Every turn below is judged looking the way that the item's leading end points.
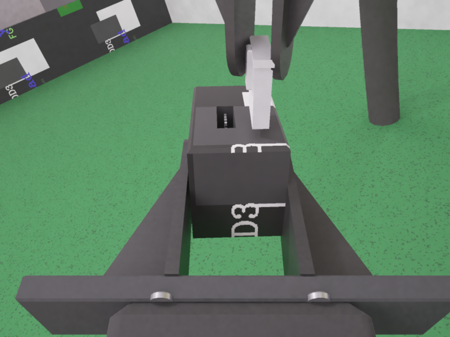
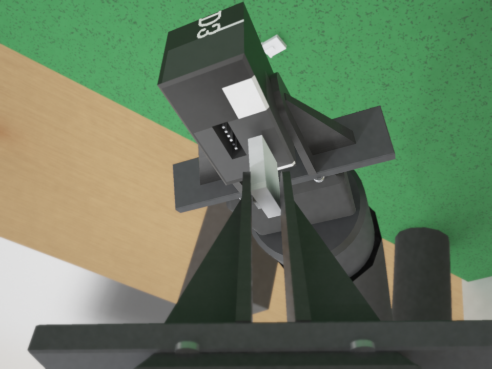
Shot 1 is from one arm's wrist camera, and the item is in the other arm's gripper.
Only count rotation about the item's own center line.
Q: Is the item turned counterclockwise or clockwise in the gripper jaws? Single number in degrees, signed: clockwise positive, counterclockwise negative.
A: -20
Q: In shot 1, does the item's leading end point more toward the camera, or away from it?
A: away
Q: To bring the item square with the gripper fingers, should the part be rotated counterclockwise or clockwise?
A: clockwise
